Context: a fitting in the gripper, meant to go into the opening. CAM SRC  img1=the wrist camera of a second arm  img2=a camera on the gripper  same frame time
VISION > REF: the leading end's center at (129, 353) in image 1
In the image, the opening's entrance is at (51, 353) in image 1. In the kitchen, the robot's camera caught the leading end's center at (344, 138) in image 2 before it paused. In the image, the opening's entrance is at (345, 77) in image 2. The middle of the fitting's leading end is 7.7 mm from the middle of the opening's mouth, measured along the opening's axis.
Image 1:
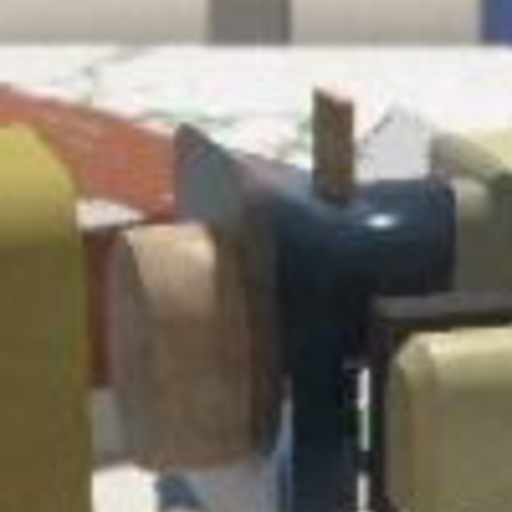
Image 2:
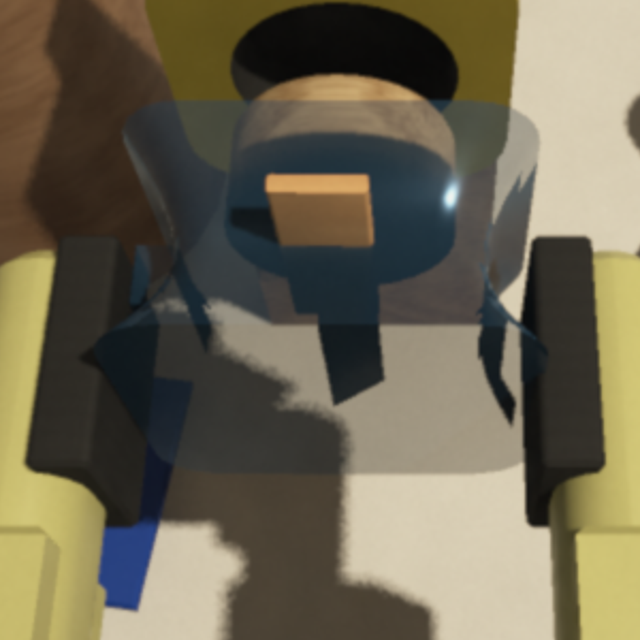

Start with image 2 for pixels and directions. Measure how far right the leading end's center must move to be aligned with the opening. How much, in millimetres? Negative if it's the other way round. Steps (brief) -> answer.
Leading end at (344, 138), opening at (345, 77)
Gap along the axis ≈ 7.7 mm
Pushed straight in, it lands at (346, 81)
Its miss has a component of 1.8 px right
Scale that way ≈ 8.99 px/mm
Offset = 1.8 / 8.99 = 0.2 mm
Final answer: -0.2
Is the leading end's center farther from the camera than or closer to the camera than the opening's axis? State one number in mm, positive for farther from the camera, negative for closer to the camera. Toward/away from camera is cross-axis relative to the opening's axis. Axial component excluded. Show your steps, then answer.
Image 2: leading end at (344, 138), opening at (345, 77)
Image 1: leading end at (129, 353), opening at (51, 353)
Let g be the gap along the axis, d the offset away from image 2's camera, and s the offset to the right in image 2
s ≈ 0.2 mm
In image 2 it looks 6.6 mm out along the axis: 0.8 g + 0.59 d = 6.6
In image 1 it looks 0.6 mm across the axis (down is positive): 0.98 d - 0.21 s = 0.6
Solving: g = 7.8 mm, d = 0.7 mm
Final answer: +0.7
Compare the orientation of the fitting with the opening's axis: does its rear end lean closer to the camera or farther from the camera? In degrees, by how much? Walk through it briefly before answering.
If it were straight, the fitting would be seen about 56° from end-on
It's seen about 56° from end-on
Its rear end leans 56 - 56 = 0°
Final answer: 0°
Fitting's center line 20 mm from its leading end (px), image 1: (327, 336)
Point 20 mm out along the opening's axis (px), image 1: (252, 336)
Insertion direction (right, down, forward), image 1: [-0.98, 0.09, -0.15]
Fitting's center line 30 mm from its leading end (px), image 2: (333, 394)
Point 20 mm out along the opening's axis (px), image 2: (339, 234)
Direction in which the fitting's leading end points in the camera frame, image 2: [0.00, -0.90, 0.43]
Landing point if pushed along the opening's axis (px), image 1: (51, 359)
